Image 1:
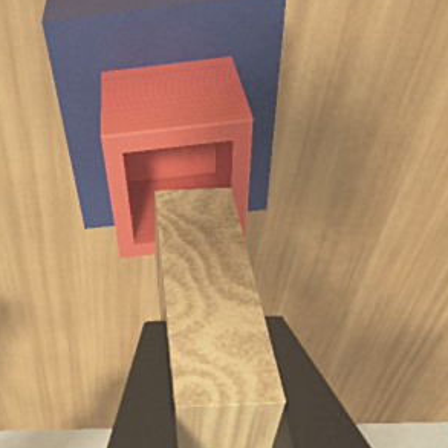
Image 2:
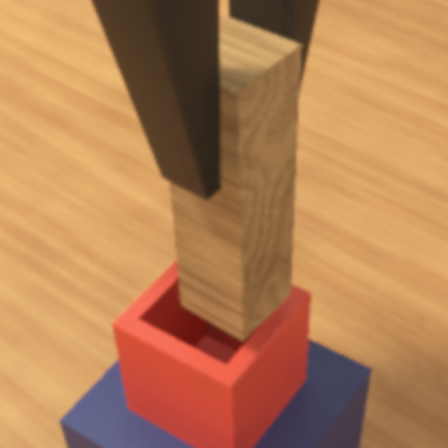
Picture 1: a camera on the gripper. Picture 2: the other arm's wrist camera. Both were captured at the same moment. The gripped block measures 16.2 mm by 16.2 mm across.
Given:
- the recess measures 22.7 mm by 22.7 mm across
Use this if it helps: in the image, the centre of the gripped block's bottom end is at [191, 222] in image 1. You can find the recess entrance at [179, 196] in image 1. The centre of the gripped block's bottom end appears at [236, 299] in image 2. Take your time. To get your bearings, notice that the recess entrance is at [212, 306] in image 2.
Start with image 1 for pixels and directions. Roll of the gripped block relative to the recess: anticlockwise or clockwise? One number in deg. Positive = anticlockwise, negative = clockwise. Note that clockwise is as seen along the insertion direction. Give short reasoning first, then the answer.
Across its tip, its midline runs from [154, 223] to [227, 220]
Matched to the recess, that would run from [154, 225] to [227, 218]
So it's rolled about 4° clockwise
Final answer: -4
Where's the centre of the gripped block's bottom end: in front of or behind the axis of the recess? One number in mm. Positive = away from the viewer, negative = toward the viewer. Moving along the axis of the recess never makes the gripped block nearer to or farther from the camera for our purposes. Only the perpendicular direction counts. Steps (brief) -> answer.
Image 1: tip at [191, 222], recess at [179, 196]
Image 2: tip at [236, 299], recess at [212, 306]
Let g be the gap along the axis, d the offset away from image 1's camera, and s the offset to the right in image 1
s ≈ 1.6 mm
In image 1 it looks 5.8 mm out along the axis: 0.53 g + 0.85 d - 0.01 s = 5.8
In image 2 it looks 1.2 mm out along the axis: 0.68 g - 0.39 d + 0.63 s = 1.2
Solving: g = 3.1 mm, d = 4.9 mm
Final answer: 4.9
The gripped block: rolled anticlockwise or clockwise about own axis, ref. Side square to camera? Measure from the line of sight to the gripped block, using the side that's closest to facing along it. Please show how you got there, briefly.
Across its tip, its midline runs from [154, 223] to [227, 220]
Square to the camera, that would run from [155, 229] to [227, 214]
So it's rolled about 11° clockwise
Final answer: Clockwise
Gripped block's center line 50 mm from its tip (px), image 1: [219, 397]
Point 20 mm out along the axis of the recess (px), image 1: [188, 252]
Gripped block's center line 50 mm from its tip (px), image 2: [230, 92]
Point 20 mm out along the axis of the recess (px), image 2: [208, 237]
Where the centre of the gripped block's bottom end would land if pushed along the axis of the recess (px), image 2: [236, 309]
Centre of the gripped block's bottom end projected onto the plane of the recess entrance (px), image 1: [189, 214]
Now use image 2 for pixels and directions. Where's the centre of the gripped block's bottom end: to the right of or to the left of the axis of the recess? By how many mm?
Right, 5.0 mm
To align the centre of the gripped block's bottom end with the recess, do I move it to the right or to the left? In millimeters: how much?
Left, 5.0 mm
